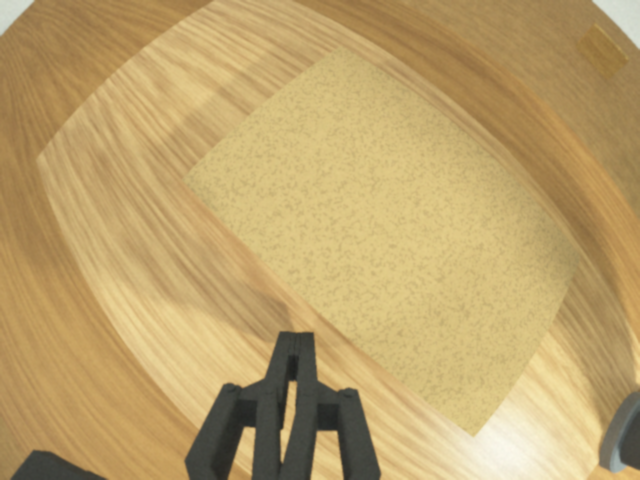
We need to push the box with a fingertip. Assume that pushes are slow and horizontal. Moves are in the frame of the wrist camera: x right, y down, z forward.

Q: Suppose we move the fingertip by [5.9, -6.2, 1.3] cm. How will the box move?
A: It slides along with almost no turn.

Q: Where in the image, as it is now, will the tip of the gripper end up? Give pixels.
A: [402, 228]

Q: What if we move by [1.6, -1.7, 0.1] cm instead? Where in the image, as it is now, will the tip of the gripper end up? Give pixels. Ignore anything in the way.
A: [328, 315]

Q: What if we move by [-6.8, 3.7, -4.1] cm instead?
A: [156, 429]
